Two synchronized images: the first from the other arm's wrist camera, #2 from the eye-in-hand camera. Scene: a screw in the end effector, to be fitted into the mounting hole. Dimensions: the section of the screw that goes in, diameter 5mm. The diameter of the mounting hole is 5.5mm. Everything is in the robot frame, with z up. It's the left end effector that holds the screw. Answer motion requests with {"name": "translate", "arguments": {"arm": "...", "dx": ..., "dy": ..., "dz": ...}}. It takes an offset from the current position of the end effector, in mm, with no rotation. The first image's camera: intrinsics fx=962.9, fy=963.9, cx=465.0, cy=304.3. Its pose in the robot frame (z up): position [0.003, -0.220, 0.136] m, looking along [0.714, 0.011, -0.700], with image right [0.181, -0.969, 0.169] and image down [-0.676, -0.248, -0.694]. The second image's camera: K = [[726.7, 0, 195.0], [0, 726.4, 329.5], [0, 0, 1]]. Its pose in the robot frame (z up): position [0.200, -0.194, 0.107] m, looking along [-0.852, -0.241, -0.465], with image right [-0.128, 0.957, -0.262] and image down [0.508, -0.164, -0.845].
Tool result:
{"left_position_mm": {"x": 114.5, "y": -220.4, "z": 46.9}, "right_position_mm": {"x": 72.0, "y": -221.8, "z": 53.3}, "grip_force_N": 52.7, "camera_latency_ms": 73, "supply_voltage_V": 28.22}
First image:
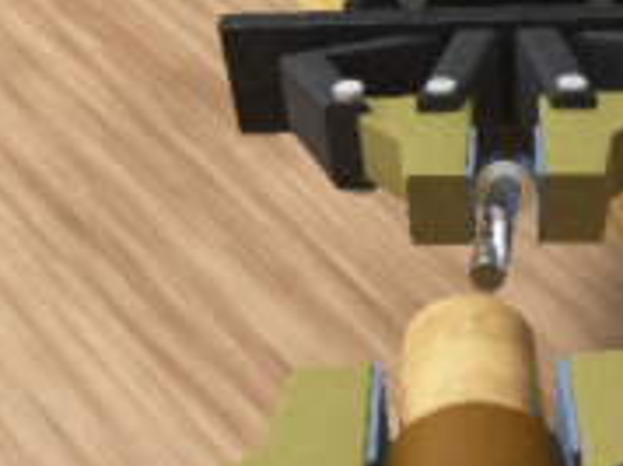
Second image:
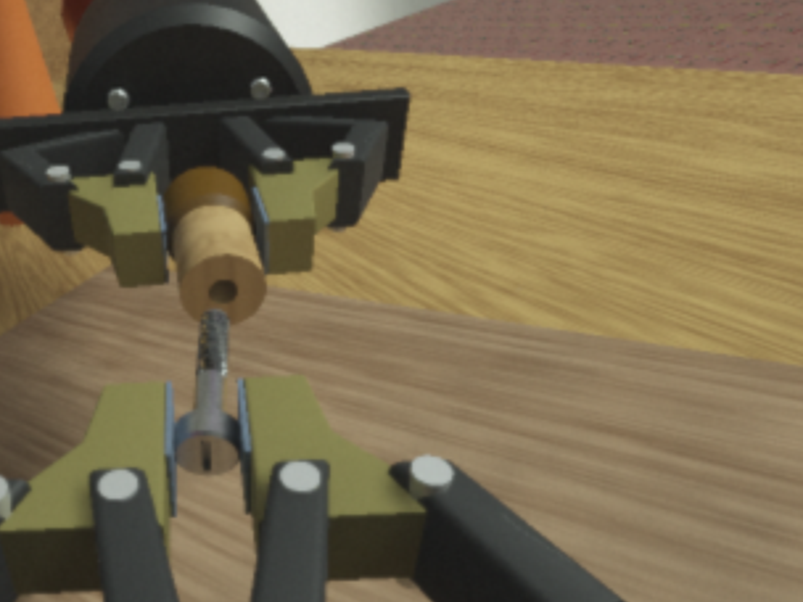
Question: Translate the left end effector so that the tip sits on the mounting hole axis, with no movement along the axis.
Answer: {"name": "translate", "arguments": {"arm": "left", "dx": -0.9, "dy": 2.2, "dz": -2.9}}
